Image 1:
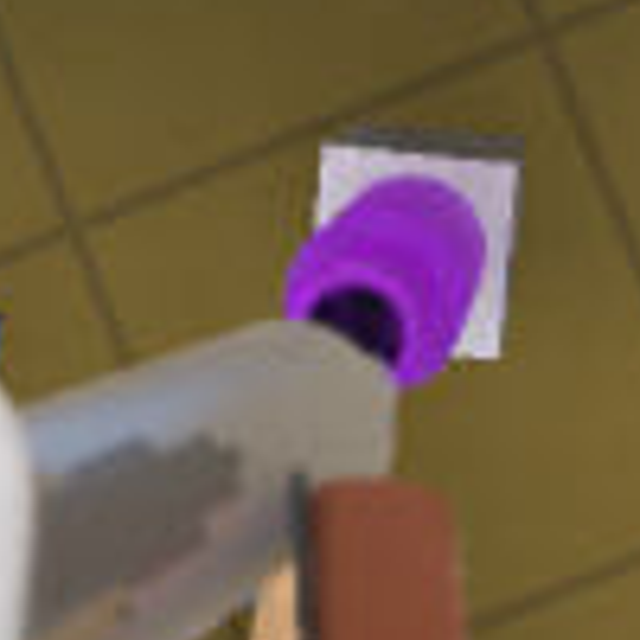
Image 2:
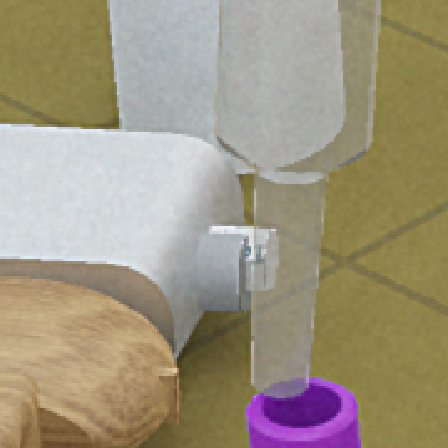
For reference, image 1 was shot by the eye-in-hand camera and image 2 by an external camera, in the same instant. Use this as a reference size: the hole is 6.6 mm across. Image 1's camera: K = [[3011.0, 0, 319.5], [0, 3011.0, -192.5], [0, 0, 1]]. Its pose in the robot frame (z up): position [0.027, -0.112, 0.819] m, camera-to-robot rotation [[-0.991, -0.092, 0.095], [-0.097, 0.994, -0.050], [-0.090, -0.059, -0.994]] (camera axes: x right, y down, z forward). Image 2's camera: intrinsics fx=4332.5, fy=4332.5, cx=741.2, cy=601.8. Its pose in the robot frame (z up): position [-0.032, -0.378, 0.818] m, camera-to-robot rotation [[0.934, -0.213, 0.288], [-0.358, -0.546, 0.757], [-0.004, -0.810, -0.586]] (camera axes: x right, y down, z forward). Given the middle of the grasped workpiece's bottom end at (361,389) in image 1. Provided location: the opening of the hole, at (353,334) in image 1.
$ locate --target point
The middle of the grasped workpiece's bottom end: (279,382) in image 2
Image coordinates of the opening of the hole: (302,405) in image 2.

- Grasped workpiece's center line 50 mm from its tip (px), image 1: (172,492)

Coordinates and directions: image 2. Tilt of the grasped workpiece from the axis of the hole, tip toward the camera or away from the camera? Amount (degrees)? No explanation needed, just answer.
0°
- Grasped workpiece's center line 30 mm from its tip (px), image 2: (297,58)
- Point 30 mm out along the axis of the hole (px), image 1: (310,397)

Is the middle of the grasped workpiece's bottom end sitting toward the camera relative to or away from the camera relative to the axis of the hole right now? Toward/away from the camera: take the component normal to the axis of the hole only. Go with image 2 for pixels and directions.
Away

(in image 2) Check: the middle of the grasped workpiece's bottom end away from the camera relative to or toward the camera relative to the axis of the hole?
Away
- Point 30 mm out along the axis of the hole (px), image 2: (277,82)
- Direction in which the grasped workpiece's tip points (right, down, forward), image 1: [0.20, 0.09, 0.98]
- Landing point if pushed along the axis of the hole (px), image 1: (362,388)
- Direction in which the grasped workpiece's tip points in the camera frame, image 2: [-0.11, 0.82, 0.57]

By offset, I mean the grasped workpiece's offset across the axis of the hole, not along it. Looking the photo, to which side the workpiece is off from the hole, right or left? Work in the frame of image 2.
Left

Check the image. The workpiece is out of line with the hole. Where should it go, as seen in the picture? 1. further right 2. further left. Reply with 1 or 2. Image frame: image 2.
1
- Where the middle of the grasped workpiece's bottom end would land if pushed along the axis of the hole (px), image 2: (279,386)

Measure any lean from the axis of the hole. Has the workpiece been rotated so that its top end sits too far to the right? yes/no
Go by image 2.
yes

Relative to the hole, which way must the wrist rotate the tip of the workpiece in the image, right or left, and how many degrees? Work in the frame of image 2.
Right, 6 degrees
